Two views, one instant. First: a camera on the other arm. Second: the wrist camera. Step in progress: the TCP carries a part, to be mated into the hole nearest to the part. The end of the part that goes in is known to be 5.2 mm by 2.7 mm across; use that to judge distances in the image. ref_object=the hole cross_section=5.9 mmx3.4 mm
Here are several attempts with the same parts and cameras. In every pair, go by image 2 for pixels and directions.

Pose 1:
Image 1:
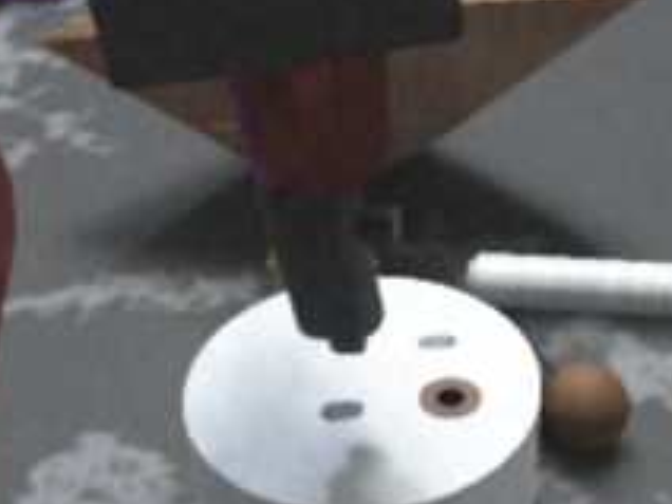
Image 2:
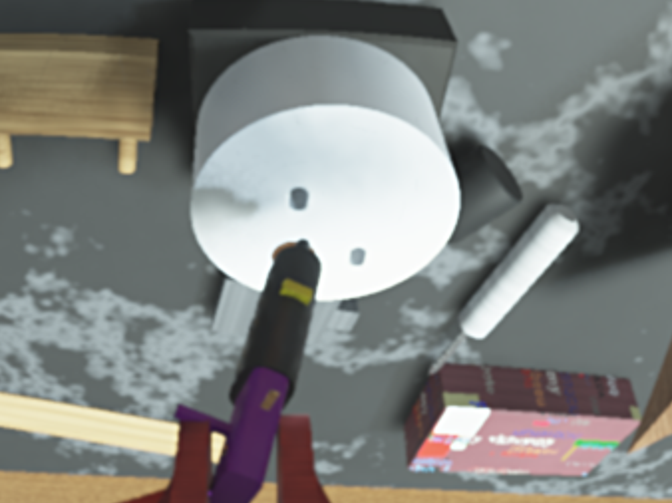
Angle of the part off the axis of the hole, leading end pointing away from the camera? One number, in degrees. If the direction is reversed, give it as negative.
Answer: 9.2
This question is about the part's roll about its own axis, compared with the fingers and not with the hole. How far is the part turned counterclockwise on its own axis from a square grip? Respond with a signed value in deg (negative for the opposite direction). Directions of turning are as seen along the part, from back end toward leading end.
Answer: -19.4
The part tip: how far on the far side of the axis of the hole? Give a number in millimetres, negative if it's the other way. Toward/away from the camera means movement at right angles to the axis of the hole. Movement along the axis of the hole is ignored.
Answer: 1.5
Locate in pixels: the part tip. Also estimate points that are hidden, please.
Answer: (301, 248)

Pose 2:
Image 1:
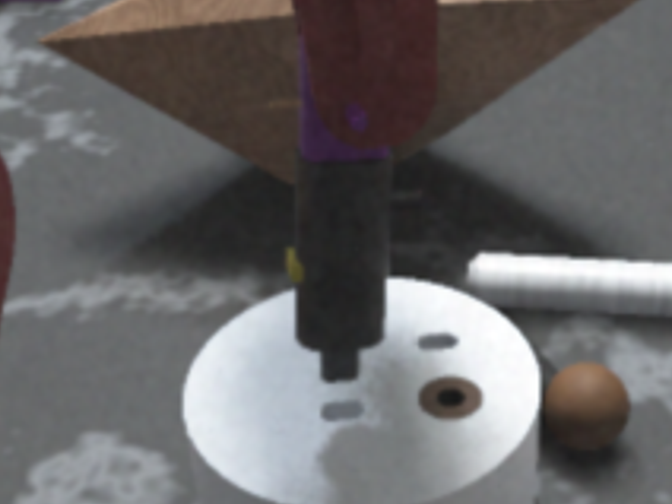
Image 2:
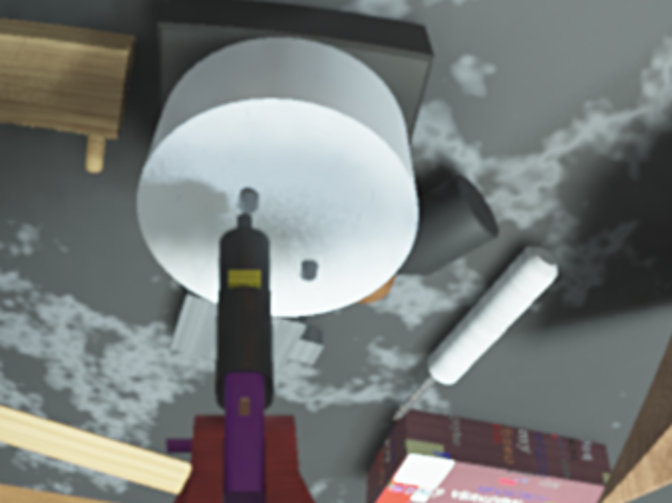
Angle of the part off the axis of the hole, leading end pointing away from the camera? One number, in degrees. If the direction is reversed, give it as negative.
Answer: -4.2
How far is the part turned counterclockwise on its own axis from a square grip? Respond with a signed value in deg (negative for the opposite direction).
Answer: 0.0
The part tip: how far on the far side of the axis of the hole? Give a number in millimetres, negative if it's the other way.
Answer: 0.0
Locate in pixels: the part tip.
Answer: (244, 223)

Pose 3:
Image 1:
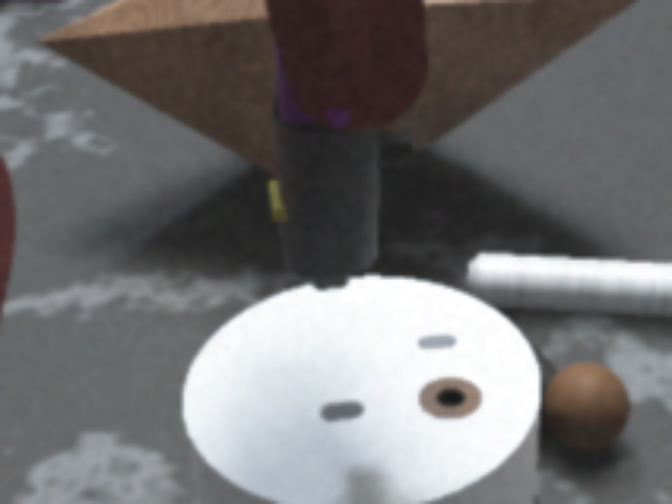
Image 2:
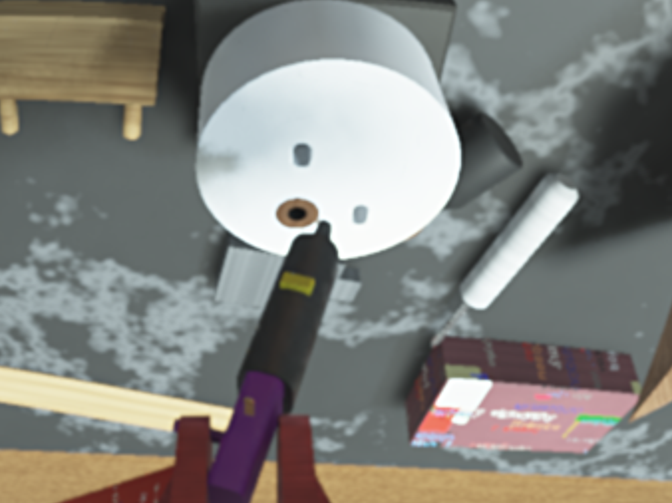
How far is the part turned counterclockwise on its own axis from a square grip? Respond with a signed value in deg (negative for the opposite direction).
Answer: 2.1
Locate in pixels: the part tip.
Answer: (324, 229)

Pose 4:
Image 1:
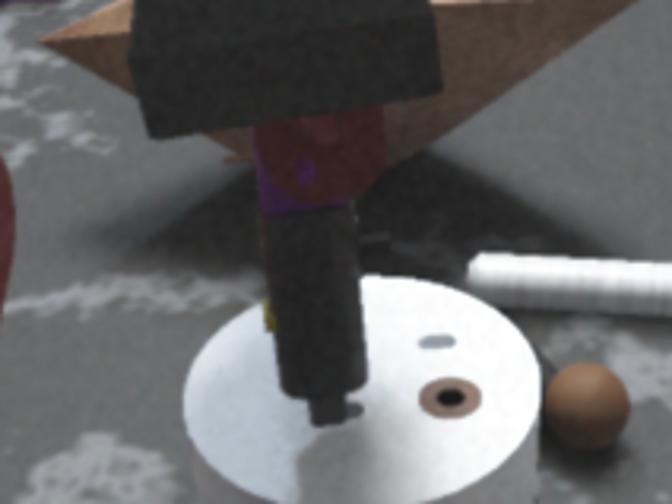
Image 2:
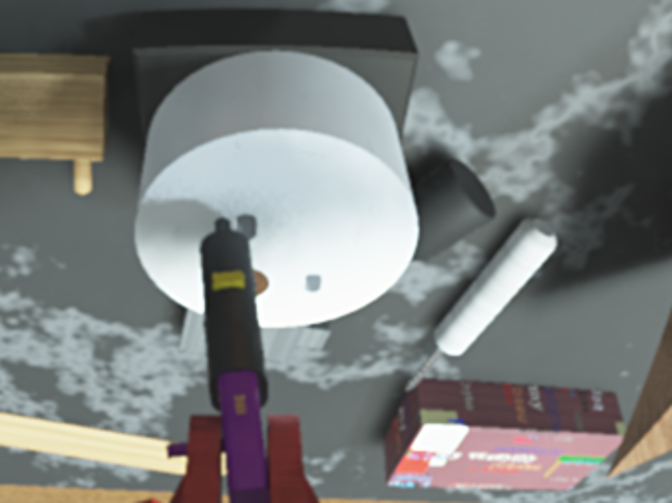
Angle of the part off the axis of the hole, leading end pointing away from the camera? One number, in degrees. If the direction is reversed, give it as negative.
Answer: 1.6
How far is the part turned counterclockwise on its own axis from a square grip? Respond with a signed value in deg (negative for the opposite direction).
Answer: 2.3
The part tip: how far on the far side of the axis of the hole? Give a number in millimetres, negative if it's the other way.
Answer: -1.8
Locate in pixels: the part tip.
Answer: (222, 227)

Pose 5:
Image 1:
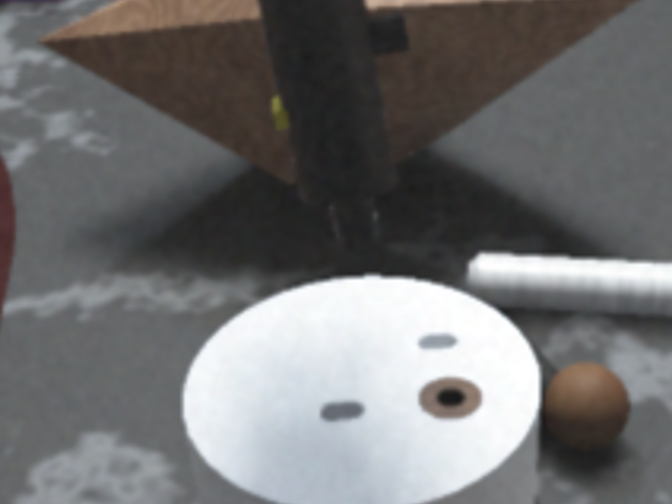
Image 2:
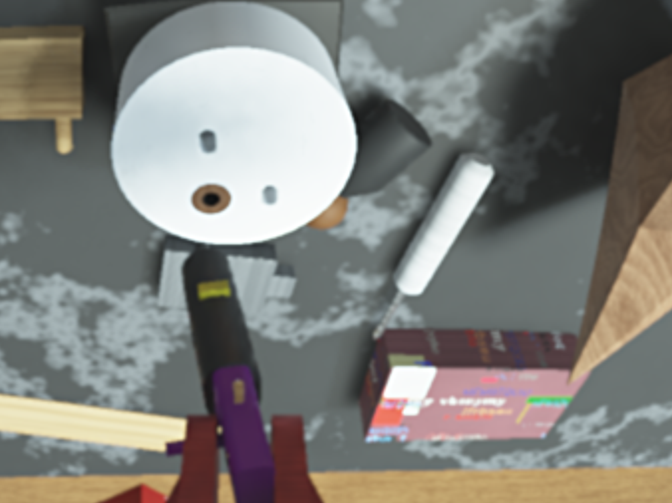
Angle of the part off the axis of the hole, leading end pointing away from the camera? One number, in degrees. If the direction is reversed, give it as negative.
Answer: 6.8
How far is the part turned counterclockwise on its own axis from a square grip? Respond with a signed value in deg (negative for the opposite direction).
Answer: 1.8
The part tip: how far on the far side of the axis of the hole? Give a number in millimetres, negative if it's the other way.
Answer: 3.3
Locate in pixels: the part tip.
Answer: (201, 254)

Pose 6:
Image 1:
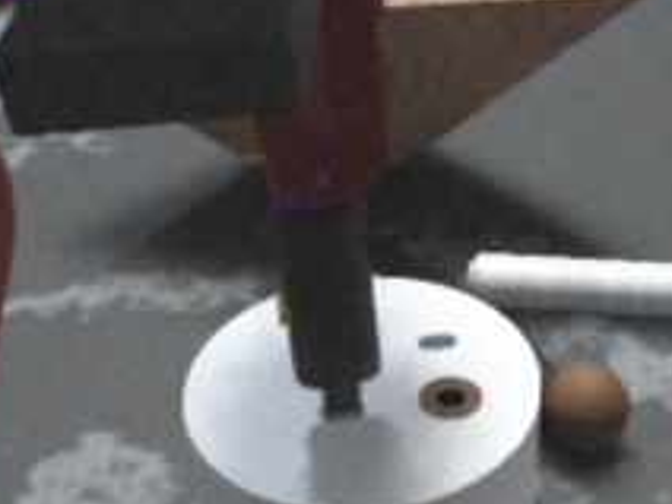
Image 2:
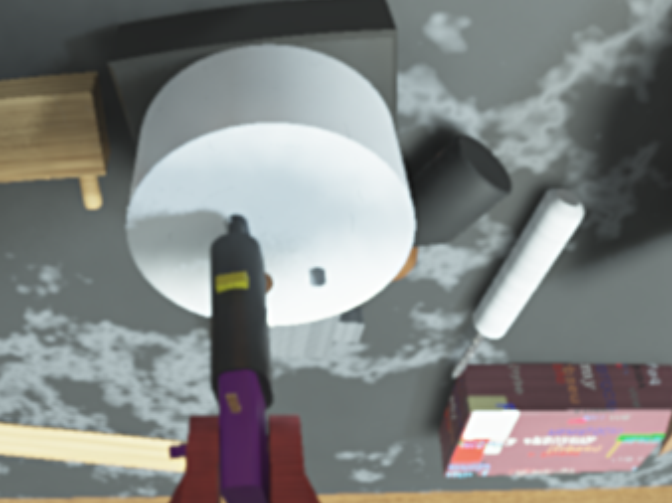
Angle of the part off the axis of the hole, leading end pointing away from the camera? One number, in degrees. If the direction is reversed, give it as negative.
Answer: 3.0
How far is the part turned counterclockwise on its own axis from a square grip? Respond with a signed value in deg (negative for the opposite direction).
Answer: 10.7
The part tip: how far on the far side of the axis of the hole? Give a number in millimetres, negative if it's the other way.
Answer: 0.2
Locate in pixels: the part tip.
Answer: (236, 231)
